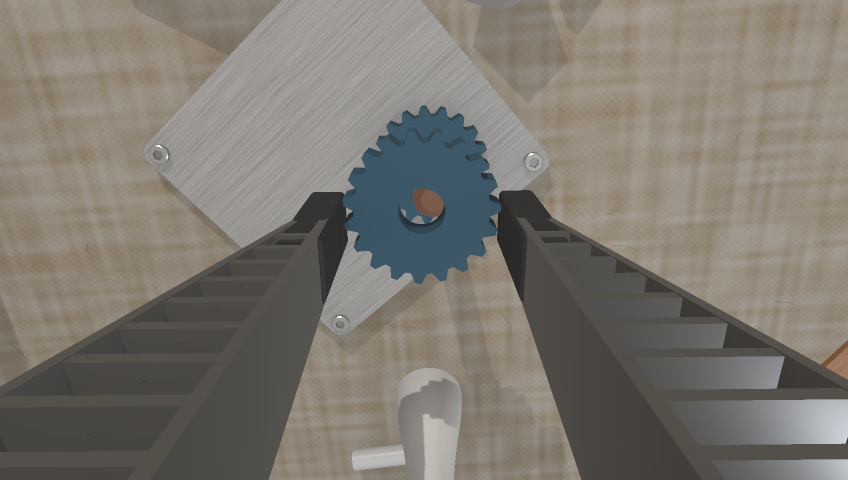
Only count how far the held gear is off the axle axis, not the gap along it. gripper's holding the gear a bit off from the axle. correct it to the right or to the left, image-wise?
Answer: to the right
